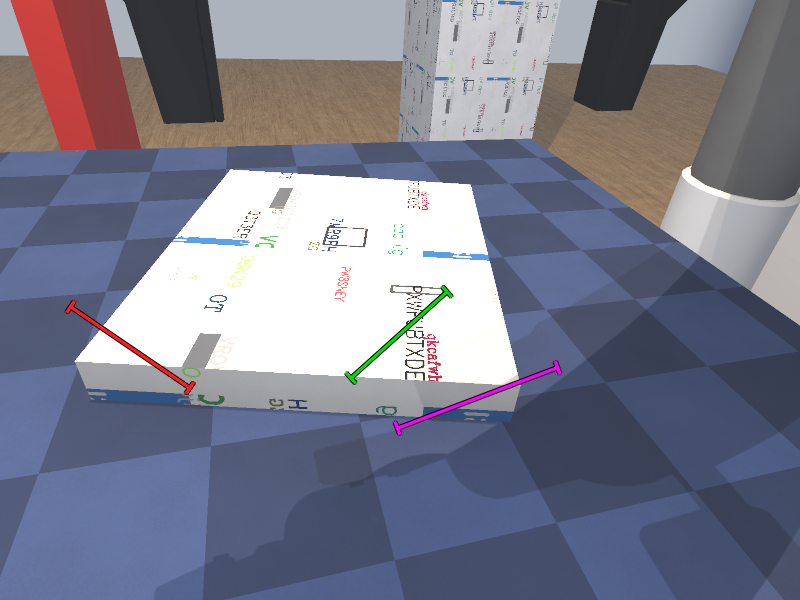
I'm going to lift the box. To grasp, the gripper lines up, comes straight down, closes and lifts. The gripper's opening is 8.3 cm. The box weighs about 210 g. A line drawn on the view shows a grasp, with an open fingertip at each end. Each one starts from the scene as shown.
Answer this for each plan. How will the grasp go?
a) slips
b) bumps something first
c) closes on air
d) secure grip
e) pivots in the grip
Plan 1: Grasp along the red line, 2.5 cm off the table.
c
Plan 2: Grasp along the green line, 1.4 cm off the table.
b
